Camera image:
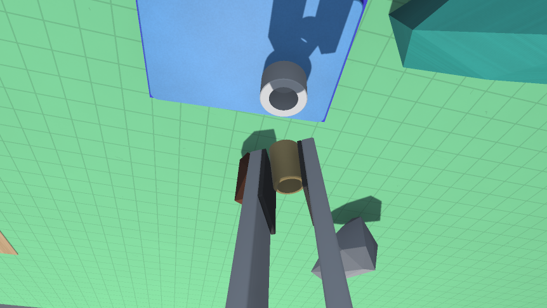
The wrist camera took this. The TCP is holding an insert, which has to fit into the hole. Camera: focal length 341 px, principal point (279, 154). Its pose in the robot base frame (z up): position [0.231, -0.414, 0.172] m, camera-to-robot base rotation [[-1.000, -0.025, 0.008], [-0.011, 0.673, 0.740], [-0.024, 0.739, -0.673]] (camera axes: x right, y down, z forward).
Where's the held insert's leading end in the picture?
(284, 149)
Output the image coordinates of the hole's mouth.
(283, 99)
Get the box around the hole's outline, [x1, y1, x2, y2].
[268, 87, 298, 110]
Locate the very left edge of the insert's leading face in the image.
(268, 150)
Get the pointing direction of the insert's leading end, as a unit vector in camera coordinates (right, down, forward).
[-0.11, -0.78, 0.61]
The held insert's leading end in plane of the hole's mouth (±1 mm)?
No
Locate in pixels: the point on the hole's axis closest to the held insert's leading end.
(282, 142)
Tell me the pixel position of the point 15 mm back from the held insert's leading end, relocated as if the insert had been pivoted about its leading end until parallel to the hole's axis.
(283, 178)
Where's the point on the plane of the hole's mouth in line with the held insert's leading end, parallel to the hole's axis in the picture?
(285, 106)
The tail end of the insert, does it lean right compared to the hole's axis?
Yes
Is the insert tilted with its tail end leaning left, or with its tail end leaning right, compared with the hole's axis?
Right
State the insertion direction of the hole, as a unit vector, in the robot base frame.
[0.00, 0.00, -1.00]
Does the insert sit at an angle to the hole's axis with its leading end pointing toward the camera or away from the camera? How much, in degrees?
Toward, 4°
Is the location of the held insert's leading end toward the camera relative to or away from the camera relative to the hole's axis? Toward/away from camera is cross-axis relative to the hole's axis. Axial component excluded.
Away
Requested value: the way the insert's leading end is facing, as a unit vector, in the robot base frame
[0.14, -0.07, -0.99]
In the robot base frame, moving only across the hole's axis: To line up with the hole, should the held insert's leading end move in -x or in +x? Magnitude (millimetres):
+x, 0.7 mm
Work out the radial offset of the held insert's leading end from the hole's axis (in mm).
4.3 mm
